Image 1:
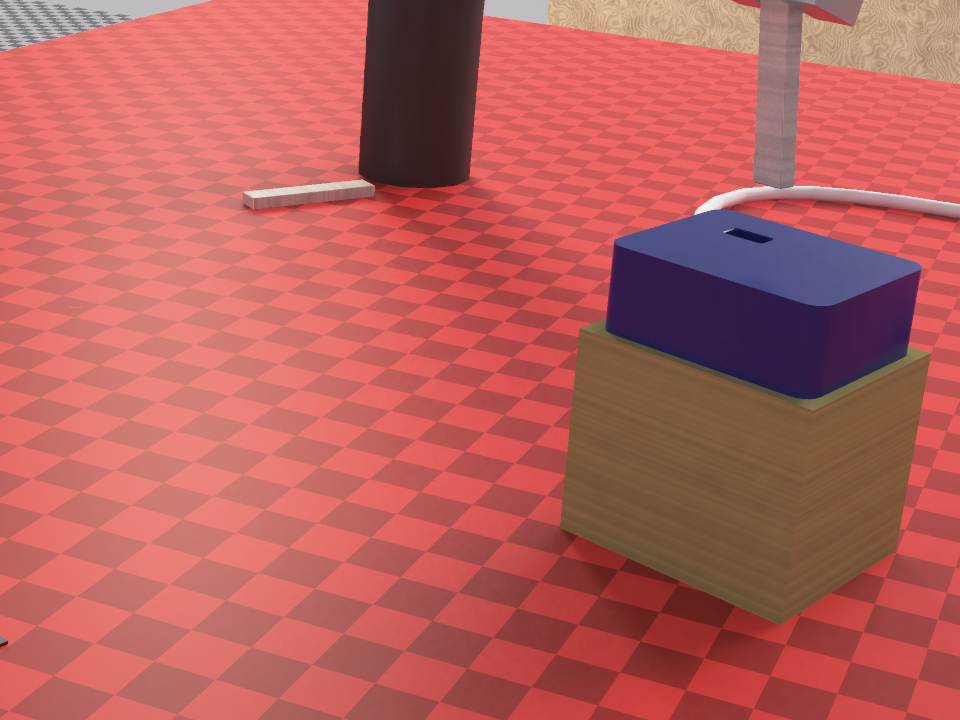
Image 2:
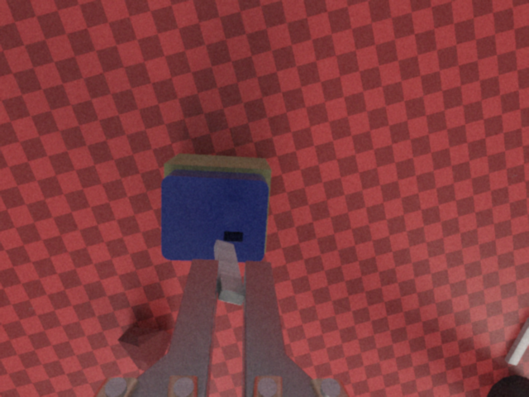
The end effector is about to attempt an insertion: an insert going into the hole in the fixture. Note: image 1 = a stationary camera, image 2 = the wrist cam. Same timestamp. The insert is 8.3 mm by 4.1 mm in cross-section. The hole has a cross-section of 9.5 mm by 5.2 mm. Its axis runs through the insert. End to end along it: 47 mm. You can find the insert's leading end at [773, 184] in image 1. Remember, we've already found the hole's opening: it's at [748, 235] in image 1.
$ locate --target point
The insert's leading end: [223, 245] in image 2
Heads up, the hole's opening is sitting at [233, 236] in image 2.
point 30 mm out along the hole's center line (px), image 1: [767, 95]
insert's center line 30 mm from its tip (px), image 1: [780, 38]
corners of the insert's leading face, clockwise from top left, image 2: [216, 239], [233, 244], [230, 251], [213, 247]
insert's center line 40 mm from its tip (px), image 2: [230, 287]
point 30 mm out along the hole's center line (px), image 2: [232, 261]
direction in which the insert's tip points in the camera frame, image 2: [-0.17, -0.24, 0.96]
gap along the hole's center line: 12 mm
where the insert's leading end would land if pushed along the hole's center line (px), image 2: [224, 236]
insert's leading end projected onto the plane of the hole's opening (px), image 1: [765, 240]
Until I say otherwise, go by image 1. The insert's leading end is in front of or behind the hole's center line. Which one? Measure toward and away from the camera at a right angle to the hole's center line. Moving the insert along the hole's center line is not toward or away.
in front
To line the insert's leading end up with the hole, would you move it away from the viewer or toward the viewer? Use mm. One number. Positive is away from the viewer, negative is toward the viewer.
2
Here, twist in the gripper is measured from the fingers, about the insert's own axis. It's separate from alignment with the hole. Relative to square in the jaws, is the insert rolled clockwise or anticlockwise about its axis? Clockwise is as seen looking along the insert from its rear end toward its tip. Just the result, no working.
clockwise
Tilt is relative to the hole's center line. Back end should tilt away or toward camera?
toward
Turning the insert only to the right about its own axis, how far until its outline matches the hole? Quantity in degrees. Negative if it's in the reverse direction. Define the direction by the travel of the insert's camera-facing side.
16
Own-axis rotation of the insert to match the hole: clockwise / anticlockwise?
anticlockwise
